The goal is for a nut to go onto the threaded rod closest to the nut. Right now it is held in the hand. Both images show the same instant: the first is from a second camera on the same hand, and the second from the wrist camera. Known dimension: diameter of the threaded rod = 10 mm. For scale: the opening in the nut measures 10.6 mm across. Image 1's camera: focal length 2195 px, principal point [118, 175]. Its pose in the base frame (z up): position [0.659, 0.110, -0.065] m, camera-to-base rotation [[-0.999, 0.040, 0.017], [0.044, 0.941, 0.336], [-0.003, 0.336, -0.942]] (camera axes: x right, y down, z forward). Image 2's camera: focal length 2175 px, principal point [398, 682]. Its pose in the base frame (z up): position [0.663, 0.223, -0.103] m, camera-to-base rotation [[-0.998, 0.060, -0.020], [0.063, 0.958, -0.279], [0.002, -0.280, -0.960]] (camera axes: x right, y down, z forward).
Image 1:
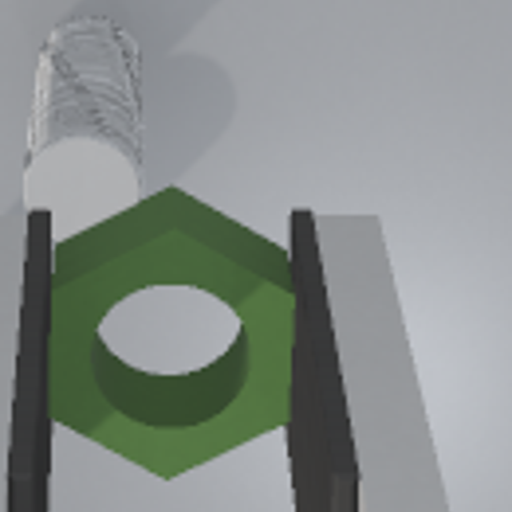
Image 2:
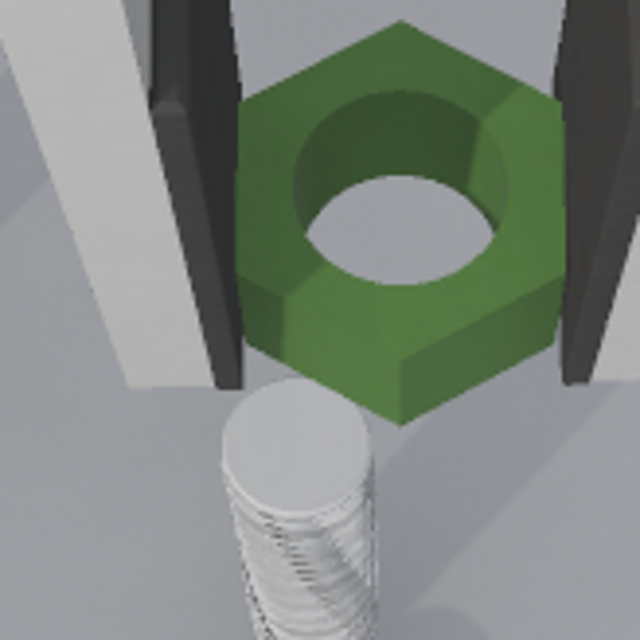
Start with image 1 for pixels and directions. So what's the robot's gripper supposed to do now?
Shift the nut 6.4 mm to the left. Then push it straight on.
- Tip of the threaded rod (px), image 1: [82, 192]
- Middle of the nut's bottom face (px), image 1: [168, 306]
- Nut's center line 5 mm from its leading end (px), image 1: [169, 335]
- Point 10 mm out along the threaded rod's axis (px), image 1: [80, 237]
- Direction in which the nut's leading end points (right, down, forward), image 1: [0.00, -0.34, 0.94]
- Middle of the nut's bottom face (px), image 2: [400, 265]
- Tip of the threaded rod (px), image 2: [297, 444]
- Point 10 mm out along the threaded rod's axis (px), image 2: [290, 378]
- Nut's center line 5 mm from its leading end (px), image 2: [400, 220]
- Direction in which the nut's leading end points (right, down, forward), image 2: [0.00, 0.27, 0.96]
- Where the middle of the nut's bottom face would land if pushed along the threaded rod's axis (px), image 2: [399, 440]
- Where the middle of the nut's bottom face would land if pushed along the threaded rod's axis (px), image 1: [163, 190]
